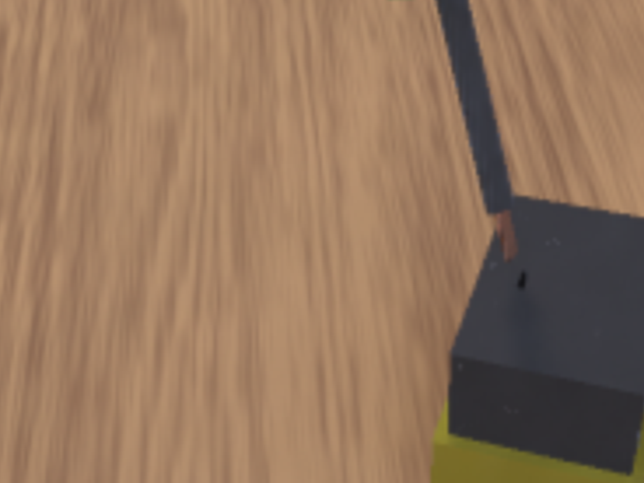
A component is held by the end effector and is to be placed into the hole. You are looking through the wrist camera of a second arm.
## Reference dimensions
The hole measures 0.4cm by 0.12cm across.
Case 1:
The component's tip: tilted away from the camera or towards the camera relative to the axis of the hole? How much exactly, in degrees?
Towards, 16°
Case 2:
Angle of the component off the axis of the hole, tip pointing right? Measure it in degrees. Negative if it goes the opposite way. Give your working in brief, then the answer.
Tip at (511, 256)
30 mm back along its center line: (468, 71)
If it were straight, that would be at (522, 94)
The difference has a component of 56.4 px left
At about 7.27 px/mm, that's 56.4 / 7.27 = 7.8 mm
Its top leans asin(7.8 / 30) = 15° that way, so its tip points right
Answer: 15
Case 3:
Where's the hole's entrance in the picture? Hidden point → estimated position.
(522, 280)
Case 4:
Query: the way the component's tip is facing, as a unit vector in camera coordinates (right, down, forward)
[0.26, 0.87, 0.41]
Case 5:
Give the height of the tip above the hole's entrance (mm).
2.6 mm
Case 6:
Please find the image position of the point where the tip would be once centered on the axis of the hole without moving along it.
(523, 267)
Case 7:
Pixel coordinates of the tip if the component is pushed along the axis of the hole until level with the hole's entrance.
(511, 268)
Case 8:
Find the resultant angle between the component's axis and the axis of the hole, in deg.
22°
